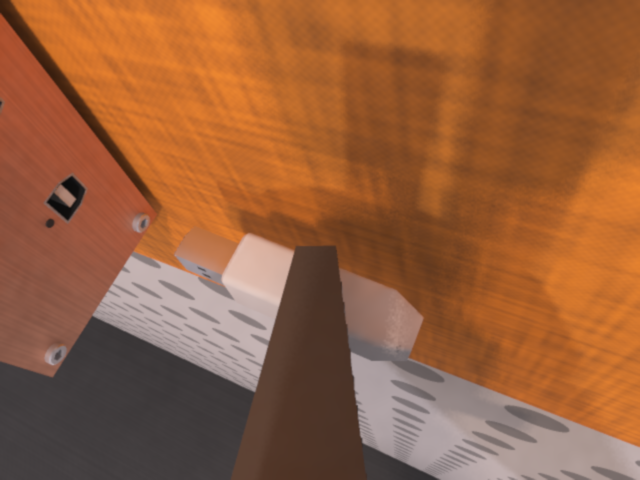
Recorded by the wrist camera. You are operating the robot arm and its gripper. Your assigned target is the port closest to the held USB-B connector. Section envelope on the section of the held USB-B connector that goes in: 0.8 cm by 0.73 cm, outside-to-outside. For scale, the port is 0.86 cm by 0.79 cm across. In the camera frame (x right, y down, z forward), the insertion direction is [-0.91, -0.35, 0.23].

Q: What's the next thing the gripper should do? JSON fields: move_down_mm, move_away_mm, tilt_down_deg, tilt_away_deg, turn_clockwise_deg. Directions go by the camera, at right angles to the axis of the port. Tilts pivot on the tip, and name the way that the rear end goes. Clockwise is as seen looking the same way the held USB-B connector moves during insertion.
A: {"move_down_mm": 0.1, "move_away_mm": 0.0, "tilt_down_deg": 0, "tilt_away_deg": 0, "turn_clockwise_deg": 0}
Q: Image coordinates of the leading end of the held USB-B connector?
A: (188, 246)
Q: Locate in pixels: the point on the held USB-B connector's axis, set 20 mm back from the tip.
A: (277, 283)
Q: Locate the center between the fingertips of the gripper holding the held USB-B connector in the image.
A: (320, 271)
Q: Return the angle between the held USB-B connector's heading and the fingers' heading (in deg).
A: 67
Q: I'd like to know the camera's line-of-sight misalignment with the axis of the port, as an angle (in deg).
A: 50
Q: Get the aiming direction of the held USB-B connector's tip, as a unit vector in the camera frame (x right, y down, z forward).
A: [-0.91, -0.35, 0.23]
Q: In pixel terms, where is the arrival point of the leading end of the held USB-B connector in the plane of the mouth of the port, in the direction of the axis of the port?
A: (68, 196)
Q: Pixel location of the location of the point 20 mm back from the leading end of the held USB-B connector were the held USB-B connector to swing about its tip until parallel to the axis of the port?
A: (277, 283)
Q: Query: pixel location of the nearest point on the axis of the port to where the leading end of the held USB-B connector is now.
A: (188, 246)
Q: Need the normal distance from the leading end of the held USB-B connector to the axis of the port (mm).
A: 0
